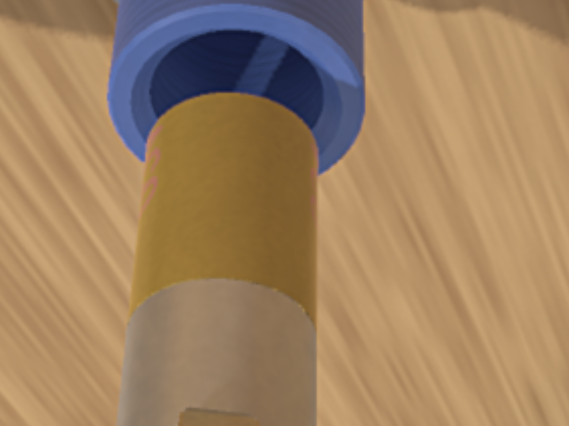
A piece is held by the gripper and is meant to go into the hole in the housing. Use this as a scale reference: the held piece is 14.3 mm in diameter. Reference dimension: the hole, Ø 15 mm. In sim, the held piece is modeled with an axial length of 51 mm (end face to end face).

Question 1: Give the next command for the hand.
It's lined up and straight, so guide it straight in.
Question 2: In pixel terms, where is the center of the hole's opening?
(236, 109)
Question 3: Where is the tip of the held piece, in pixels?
(232, 153)
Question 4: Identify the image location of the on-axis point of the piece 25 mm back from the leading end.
(218, 395)
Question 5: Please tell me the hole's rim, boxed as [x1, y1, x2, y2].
[148, 41, 324, 171]
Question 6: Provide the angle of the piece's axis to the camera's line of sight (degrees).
44.5°
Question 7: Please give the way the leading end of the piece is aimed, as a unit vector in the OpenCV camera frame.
[0.00, -0.76, 0.65]
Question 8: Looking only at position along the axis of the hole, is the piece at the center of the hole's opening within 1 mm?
No
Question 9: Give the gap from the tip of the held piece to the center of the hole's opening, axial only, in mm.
5.4 mm
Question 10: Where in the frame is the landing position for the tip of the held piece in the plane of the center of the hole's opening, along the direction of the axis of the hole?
(235, 109)
